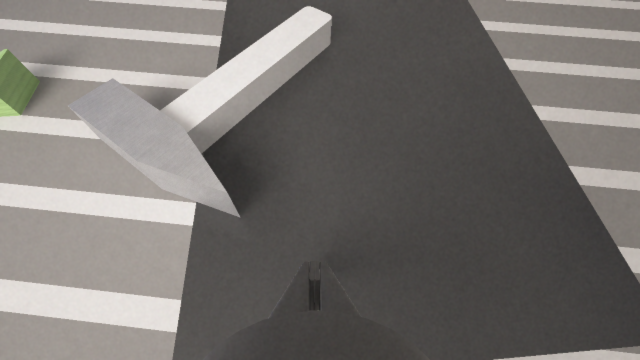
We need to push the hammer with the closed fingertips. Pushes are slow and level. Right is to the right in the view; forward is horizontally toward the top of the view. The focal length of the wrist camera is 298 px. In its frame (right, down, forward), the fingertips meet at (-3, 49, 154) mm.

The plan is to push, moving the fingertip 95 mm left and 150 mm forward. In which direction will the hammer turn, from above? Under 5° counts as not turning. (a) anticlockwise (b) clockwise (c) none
a

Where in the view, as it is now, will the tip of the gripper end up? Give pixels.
(193, 76)

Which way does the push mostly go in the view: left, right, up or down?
up
